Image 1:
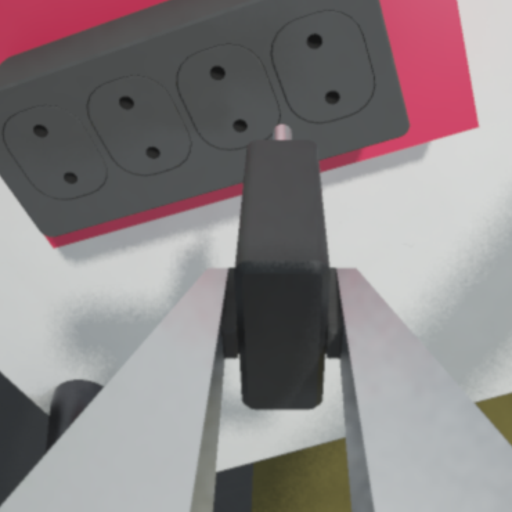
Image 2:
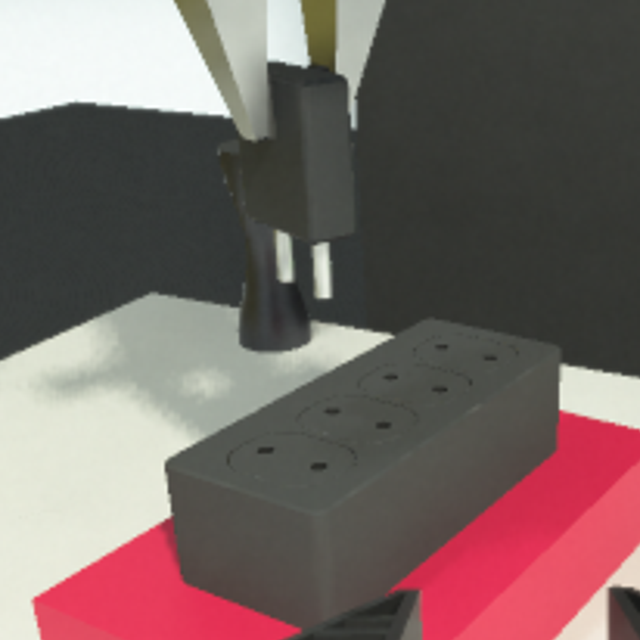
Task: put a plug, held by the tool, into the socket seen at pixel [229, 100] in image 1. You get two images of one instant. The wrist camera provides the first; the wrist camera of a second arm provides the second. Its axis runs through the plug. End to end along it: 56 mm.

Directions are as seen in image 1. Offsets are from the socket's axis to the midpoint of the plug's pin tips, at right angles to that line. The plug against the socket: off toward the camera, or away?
toward the camera
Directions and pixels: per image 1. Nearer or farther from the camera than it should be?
nearer
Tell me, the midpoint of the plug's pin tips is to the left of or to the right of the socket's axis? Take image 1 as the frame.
Right
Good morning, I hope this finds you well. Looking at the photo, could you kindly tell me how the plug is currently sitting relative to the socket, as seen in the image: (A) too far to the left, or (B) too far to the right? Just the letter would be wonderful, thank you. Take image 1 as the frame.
B
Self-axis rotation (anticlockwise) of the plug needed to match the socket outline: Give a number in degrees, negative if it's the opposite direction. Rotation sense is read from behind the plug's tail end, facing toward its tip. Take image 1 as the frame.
19
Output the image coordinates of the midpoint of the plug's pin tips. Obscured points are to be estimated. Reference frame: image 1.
(282, 166)
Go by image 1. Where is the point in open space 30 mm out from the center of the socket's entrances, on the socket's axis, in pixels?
(220, 147)
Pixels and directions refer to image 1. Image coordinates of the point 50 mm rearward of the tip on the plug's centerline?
(282, 319)
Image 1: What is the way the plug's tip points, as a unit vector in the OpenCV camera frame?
[0.00, -0.54, 0.84]
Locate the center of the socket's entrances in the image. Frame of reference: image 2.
(357, 418)
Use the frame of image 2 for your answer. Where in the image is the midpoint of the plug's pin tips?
(305, 289)
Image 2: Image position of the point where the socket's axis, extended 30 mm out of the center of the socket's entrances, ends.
(352, 323)
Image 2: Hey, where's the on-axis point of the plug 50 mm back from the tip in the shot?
(289, 96)
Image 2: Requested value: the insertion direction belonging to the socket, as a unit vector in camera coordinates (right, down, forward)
[0.00, 0.88, 0.48]
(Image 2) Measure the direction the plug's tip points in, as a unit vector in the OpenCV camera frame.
[0.00, 0.88, 0.48]
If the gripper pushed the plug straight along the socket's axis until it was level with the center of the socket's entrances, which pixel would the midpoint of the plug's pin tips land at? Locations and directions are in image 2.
(316, 437)
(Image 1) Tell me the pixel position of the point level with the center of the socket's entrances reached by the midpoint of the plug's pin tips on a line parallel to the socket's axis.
(282, 90)
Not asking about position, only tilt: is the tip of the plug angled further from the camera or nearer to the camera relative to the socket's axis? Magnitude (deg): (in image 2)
0°
